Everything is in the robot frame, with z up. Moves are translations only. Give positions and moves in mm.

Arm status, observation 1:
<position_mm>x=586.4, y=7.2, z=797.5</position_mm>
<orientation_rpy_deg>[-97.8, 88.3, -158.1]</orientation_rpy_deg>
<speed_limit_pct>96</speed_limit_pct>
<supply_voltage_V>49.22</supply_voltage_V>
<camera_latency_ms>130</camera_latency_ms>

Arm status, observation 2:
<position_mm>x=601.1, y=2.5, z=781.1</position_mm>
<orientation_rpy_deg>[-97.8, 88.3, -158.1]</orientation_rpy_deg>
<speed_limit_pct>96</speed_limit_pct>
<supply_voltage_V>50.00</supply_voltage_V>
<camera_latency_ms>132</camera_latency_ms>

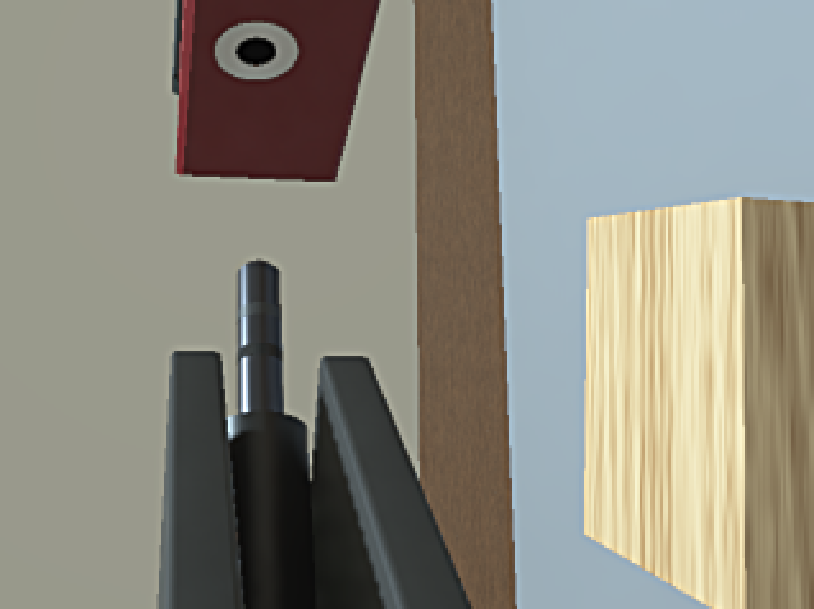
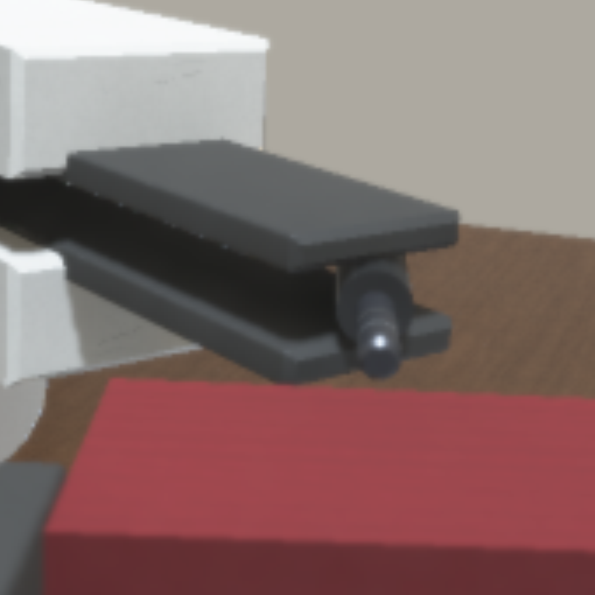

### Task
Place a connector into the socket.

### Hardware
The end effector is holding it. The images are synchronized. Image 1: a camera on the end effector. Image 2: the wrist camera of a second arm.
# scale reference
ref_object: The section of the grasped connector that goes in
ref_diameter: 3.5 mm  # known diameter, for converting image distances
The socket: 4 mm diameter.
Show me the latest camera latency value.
132 ms
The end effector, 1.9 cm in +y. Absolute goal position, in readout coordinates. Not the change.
x=601.1, y=21.5, z=781.1
